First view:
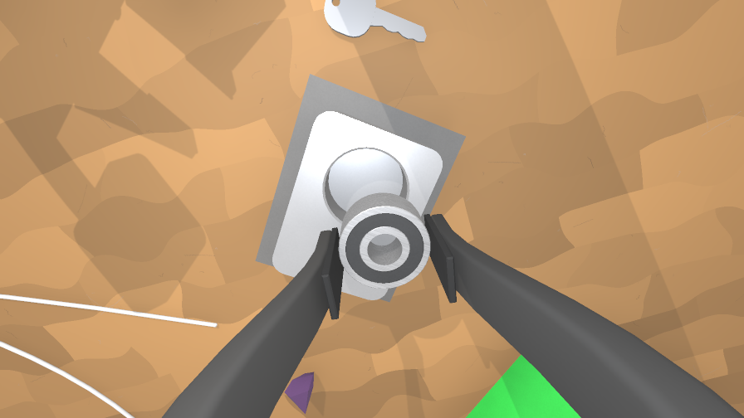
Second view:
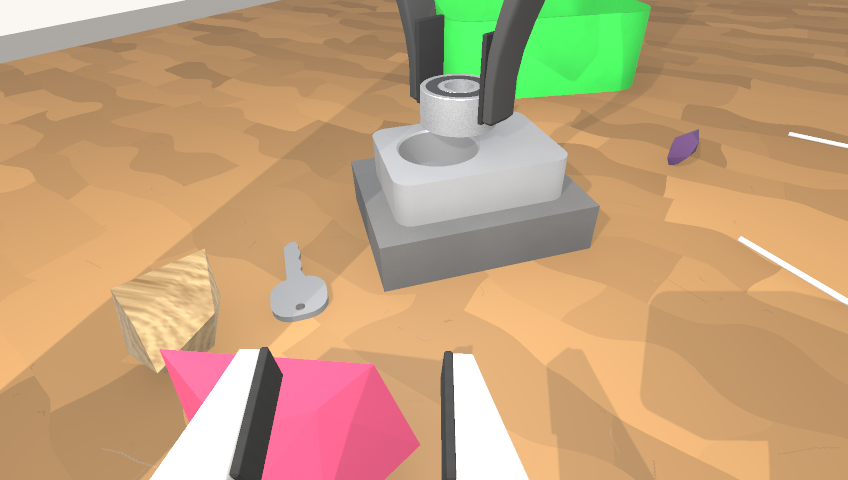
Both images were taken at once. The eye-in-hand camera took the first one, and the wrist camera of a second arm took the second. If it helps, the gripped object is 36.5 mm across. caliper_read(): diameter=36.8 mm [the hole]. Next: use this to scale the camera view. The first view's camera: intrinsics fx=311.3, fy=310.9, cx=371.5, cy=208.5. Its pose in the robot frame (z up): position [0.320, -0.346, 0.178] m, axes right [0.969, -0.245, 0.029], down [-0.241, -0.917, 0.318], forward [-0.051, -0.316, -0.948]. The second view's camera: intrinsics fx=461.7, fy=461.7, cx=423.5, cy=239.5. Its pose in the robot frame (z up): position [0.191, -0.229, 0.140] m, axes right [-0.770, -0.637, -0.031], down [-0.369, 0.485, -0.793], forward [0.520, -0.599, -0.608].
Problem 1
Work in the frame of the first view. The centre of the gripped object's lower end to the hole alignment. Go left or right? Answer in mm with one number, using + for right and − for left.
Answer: -5.0
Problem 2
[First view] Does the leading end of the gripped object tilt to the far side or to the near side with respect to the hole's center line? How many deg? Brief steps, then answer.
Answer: If it were straight, the gripped object would be seen about 23° from end-on
It's seen about 25° from end-on
Its tail end leans 25 - 23 = 2° to the far side, so its leading end points to the near side
Answer: 2 degrees to the near side
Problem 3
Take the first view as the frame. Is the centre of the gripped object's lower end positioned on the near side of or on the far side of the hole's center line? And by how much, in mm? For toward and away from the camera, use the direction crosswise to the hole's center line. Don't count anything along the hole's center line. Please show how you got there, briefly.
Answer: The first view: leading end at (382, 231), hole at (366, 191)
The second view: leading end at (458, 121), hole at (438, 146)
Let g be the gap along the axis, d the offset away from the first view's camera, and s the offset to the right in the first view
s ≈ 5.0 mm
In the first view it looks 18.4 mm out along the axis: 0.26 g + 0.96 d - 0.07 s = 18.4
In the second view it looks 11.5 mm out along the axis: 0.9 g + 0.3 d + 0.32 s = 11.5
Solving: g = 4.9 mm, d = 18.2 mm
Answer: 18.2 mm to the far side
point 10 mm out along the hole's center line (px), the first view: (366, 197)
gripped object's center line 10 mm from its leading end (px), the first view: (383, 241)
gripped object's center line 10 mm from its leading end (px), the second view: (458, 101)
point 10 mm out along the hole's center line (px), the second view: (437, 125)
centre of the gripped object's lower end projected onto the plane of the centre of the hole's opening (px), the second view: (457, 131)
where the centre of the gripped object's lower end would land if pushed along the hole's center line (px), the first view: (381, 227)
